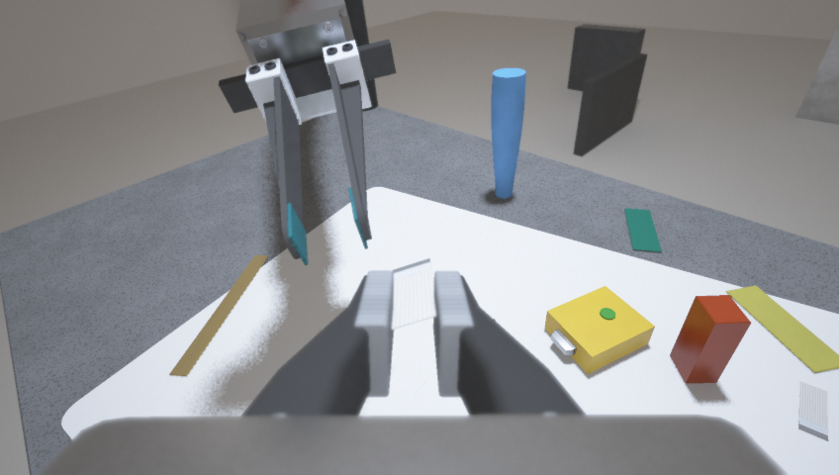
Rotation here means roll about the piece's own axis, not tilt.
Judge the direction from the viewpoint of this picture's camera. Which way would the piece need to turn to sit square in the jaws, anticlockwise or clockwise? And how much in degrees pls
Clockwise, 19°
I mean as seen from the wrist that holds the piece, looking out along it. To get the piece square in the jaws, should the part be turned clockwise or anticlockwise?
Clockwise
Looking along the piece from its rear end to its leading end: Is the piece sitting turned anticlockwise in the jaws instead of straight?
Yes
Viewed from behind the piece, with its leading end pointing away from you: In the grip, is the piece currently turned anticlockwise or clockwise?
Anticlockwise
